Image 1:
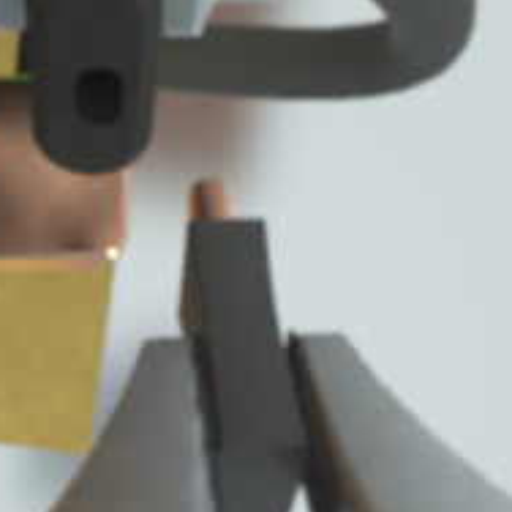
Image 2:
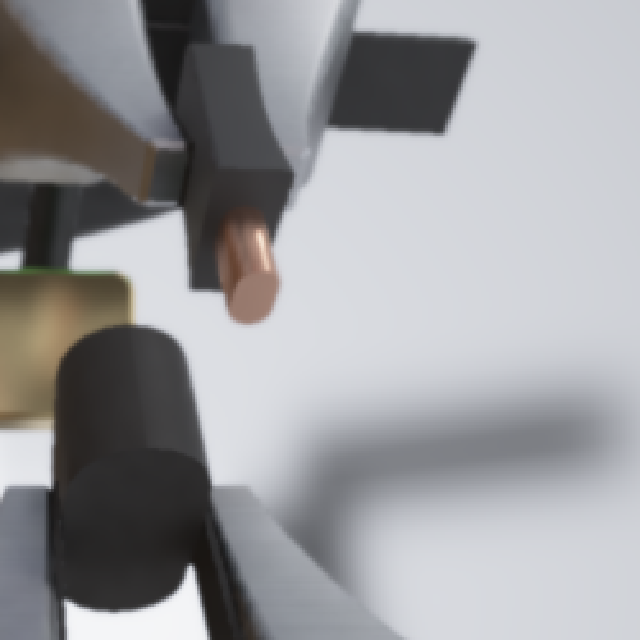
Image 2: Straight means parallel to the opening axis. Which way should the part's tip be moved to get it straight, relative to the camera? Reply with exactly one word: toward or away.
away
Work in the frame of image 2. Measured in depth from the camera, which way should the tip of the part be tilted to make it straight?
Away from the camera
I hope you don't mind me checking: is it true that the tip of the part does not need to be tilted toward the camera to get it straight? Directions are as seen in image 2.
Yes
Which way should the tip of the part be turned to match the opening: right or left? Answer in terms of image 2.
Right
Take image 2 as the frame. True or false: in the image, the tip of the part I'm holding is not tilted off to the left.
False
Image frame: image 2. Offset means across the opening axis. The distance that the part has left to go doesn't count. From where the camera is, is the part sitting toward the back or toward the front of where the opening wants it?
front
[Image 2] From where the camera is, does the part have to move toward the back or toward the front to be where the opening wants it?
back
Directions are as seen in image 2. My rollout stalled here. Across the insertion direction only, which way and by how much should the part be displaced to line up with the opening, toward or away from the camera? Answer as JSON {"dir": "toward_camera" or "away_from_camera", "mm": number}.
{"dir": "away_from_camera", "mm": 8}
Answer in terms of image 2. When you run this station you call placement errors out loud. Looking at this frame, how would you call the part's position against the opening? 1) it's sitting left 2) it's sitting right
2
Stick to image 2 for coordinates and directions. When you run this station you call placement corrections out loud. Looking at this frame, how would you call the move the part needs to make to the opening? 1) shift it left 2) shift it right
1
